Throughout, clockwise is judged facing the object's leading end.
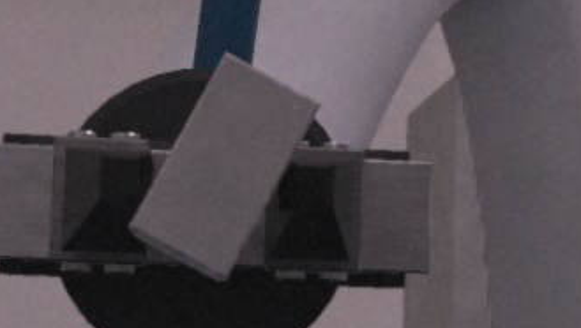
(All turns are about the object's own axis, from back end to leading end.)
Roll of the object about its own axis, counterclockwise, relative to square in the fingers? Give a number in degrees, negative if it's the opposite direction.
-26
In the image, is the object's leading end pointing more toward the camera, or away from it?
Toward
